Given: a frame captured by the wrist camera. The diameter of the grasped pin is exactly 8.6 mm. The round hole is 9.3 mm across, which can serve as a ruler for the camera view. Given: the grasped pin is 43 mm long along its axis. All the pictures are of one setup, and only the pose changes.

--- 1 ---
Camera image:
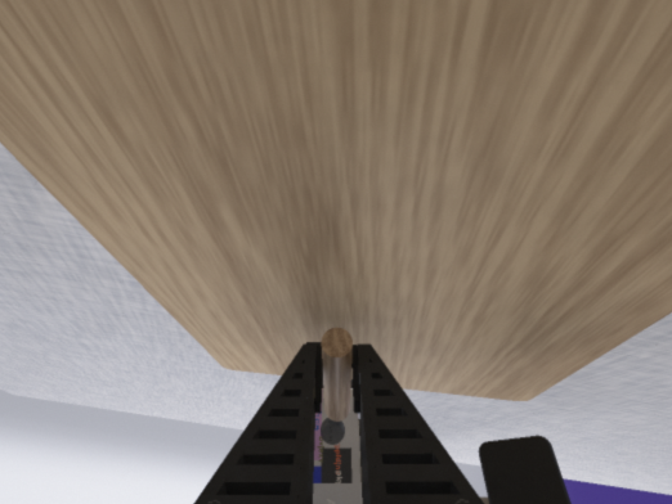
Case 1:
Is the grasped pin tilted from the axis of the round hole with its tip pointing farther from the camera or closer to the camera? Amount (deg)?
3.4 degrees closer
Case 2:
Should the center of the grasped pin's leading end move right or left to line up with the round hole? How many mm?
1.8 mm left
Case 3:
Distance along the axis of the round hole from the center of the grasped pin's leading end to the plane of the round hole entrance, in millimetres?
23.8 mm

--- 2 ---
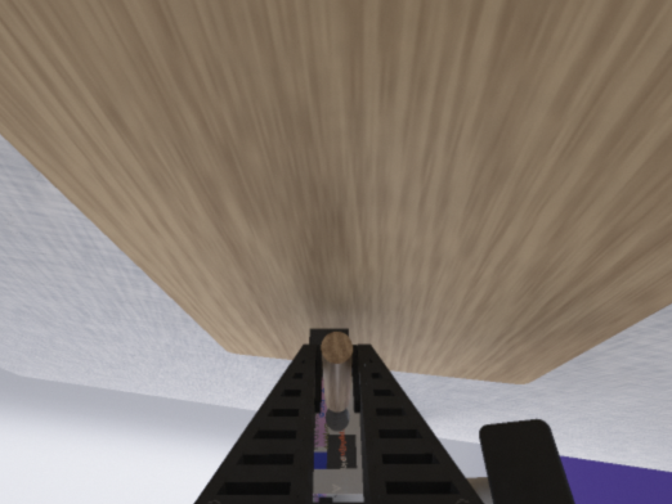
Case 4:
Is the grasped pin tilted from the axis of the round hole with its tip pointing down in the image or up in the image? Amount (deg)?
0.0 degrees
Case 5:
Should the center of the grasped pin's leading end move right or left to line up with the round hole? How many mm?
0.0 mm
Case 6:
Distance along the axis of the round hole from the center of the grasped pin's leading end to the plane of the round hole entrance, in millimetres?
Hard to tell when looking along the axis: probably 6 to 26 mm. A side view would settle it.

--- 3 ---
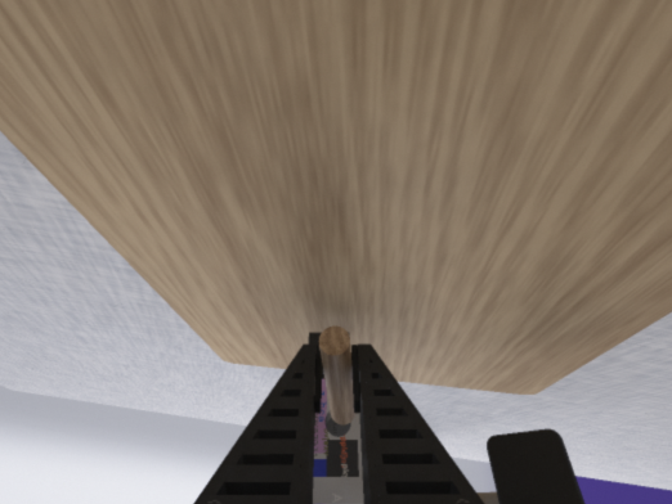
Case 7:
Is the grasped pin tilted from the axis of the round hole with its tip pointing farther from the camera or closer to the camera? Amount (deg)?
5.8 degrees closer
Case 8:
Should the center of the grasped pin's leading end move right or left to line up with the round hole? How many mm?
1.7 mm left
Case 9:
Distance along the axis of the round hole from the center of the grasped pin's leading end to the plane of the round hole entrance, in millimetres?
13.1 mm

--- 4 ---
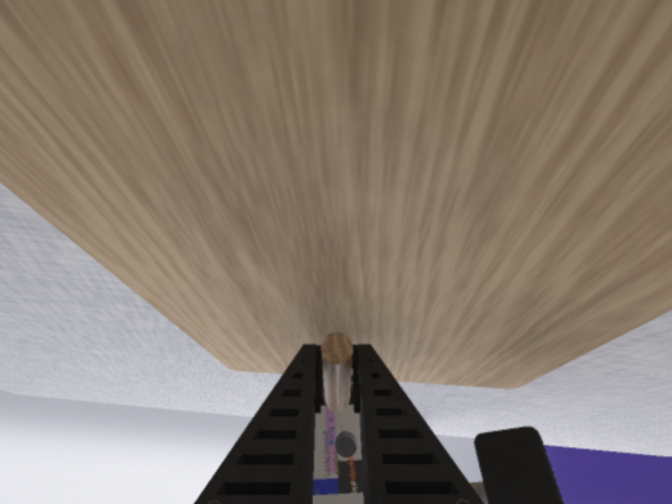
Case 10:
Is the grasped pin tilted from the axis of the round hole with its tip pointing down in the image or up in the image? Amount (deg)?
0.0 degrees
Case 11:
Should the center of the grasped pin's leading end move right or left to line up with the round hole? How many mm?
3.5 mm right
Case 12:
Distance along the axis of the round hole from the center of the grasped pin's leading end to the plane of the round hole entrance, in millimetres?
Hard to tell when looking along the axis: probably 28 to 50 mm. A side view would settle it.

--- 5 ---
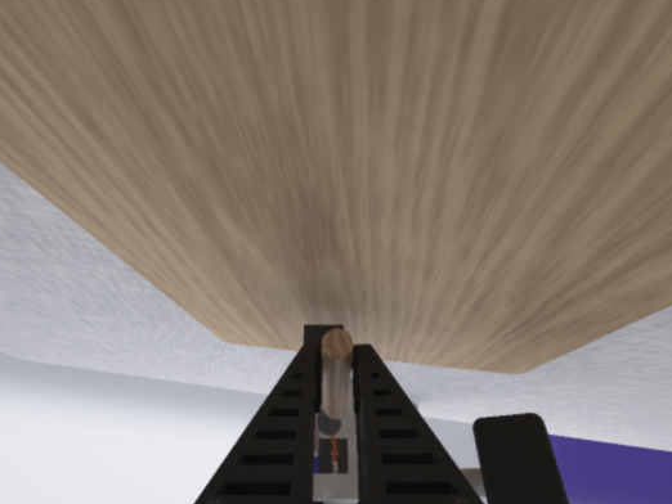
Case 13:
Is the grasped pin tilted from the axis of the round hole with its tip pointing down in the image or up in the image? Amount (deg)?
6.7 degrees down
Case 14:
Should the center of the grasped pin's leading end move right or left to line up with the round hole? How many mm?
2.5 mm left
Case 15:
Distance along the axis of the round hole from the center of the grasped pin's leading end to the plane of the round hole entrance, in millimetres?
Hard to tell when looking along the axis: probably 6 to 26 mm. A side view would settle it.

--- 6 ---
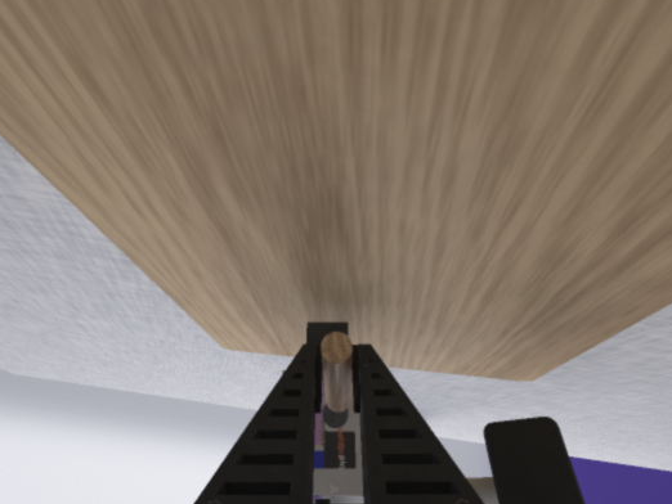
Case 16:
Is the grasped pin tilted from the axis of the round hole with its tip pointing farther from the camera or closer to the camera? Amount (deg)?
0.1 degrees closer
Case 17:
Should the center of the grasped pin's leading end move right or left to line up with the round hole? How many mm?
1.0 mm left
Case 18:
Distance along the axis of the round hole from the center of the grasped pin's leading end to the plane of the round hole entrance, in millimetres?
Hard to tell when looking along the axis: probably 0 to 13 mm. A side view would settle it.

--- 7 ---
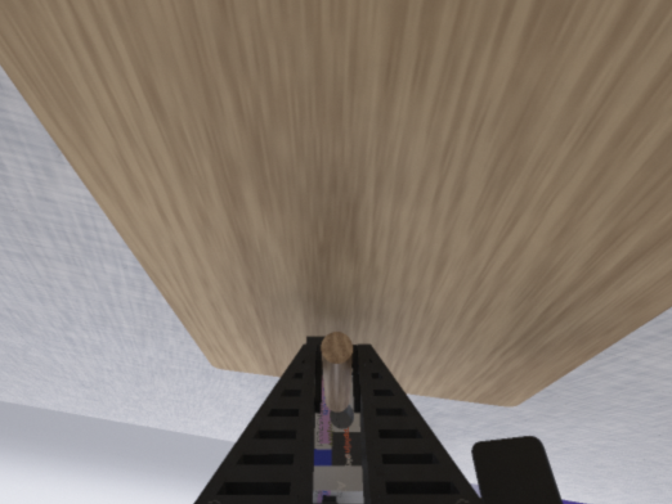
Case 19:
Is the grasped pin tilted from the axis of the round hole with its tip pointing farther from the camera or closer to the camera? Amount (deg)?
4.6 degrees farther
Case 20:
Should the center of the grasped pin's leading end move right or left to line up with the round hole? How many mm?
2.5 mm right
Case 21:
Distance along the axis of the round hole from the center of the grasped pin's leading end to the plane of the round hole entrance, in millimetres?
20.4 mm
